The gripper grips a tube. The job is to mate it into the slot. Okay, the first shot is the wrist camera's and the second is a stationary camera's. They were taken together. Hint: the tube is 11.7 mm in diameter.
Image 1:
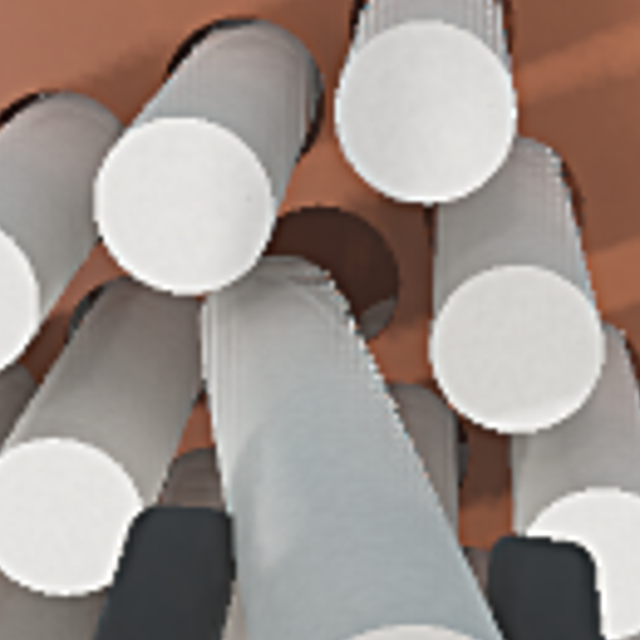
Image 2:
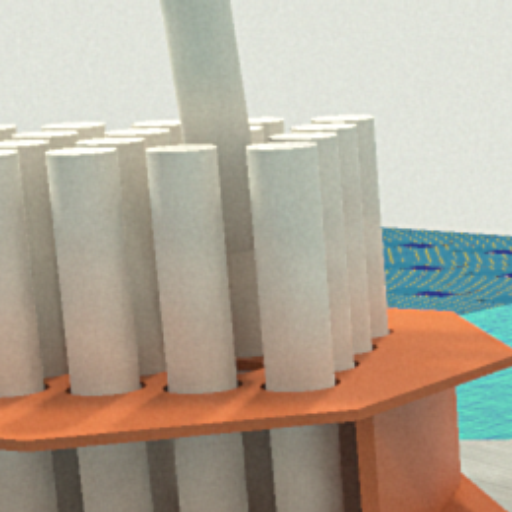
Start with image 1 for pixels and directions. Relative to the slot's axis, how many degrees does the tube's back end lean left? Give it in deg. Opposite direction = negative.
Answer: -8.5
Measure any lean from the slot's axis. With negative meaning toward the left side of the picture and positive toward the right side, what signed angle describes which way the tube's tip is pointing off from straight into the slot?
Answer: -8.5°
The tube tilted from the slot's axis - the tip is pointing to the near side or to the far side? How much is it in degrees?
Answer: Far side, 4.1 deg
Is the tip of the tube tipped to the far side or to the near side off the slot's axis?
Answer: Far side
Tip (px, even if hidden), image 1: (274, 327)
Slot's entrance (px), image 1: (321, 283)
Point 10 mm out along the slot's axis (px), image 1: (313, 314)
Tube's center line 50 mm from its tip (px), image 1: (346, 560)
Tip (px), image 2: (234, 245)
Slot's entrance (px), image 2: (226, 367)
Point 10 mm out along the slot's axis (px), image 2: (221, 311)
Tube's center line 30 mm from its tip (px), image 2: (206, 74)
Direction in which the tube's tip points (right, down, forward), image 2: [0.07, 0.89, 0.45]
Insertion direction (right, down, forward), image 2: [0.03, 0.95, 0.31]
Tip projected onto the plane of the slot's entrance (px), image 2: (244, 366)
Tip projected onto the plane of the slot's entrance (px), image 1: (295, 257)
